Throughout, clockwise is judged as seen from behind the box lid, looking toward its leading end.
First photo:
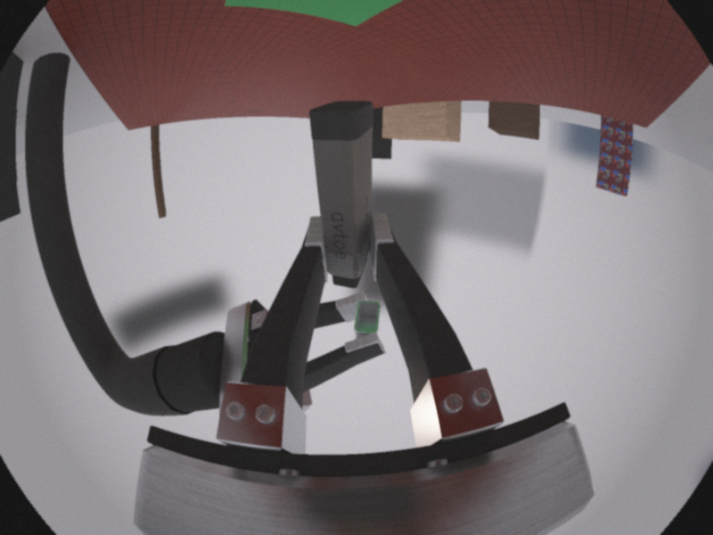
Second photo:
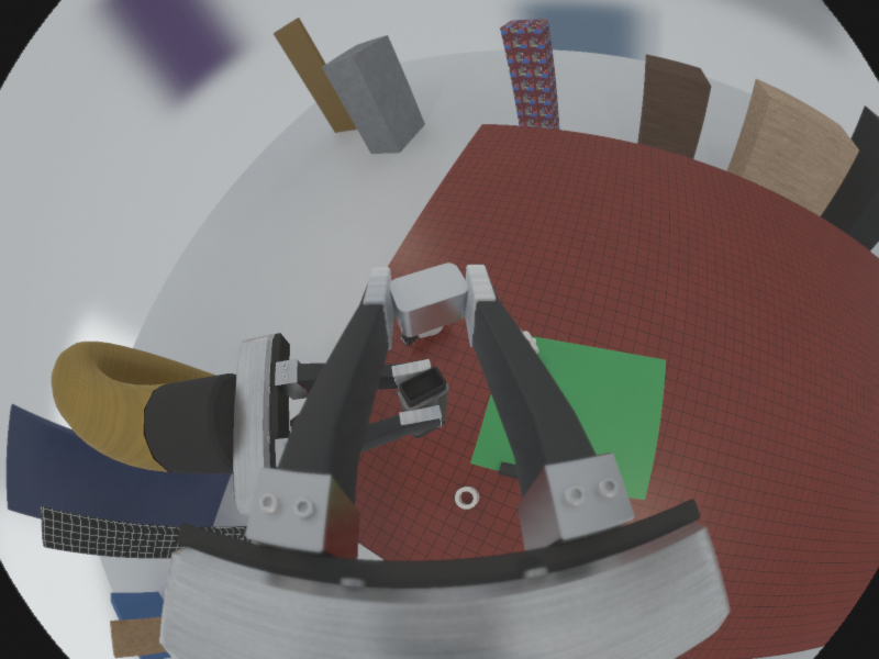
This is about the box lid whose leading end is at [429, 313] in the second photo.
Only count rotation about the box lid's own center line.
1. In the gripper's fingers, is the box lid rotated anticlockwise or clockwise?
Anticlockwise

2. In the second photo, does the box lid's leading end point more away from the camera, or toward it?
Away

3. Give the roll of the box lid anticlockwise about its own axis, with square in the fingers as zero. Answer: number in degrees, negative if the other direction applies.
+19.8
